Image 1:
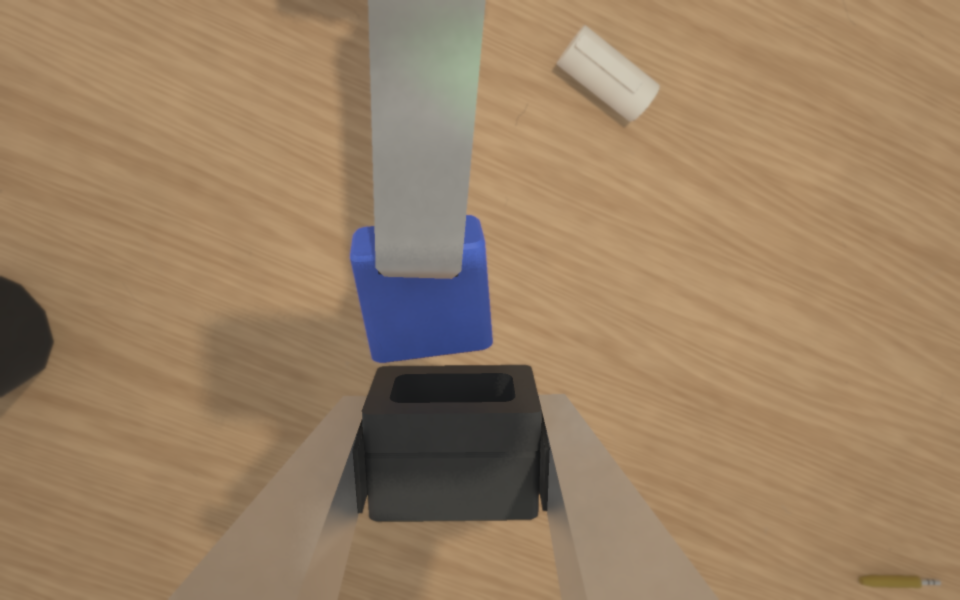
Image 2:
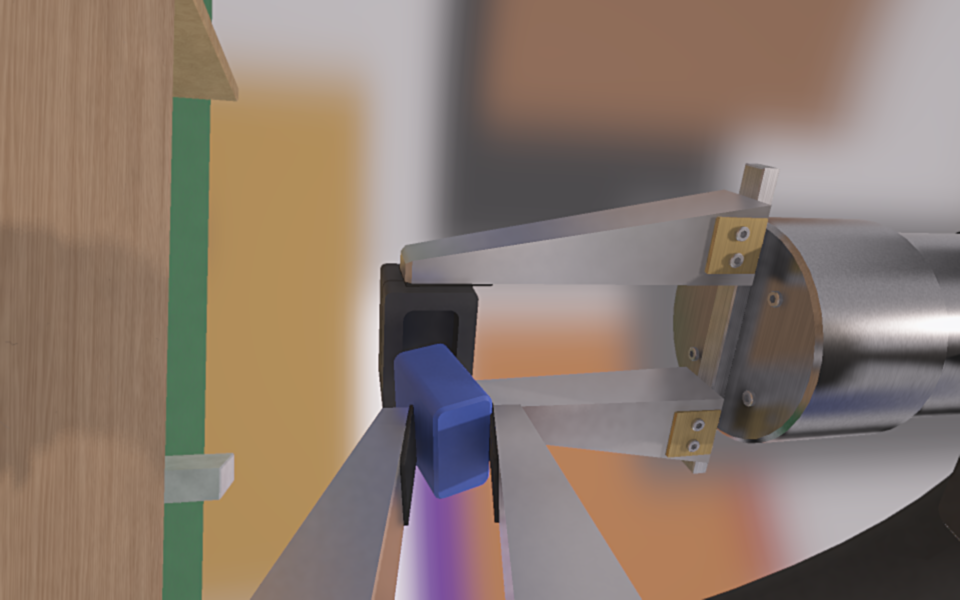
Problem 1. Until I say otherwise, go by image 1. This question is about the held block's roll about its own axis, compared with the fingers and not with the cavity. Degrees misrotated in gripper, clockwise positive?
+2.3°
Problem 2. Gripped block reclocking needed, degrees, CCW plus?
+2.3°
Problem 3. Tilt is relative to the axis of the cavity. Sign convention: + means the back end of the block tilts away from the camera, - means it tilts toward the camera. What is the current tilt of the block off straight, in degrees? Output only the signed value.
-15.8
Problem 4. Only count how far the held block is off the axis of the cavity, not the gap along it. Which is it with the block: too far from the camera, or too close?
Too far from the camera, 3.6 mm.
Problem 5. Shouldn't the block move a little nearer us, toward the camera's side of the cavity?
Yes
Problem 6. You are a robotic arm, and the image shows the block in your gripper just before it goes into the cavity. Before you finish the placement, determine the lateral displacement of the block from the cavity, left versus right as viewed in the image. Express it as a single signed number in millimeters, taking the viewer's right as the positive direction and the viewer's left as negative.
-4.5 mm
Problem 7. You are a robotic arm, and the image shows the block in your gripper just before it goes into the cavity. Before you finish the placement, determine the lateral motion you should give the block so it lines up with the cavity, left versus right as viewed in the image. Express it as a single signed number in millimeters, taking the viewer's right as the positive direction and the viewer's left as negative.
+4.5 mm
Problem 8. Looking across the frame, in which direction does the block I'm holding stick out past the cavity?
To the left.
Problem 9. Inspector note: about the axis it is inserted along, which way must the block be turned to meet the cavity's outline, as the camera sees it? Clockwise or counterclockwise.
clockwise
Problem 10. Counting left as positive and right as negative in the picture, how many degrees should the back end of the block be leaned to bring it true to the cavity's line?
-5.1°
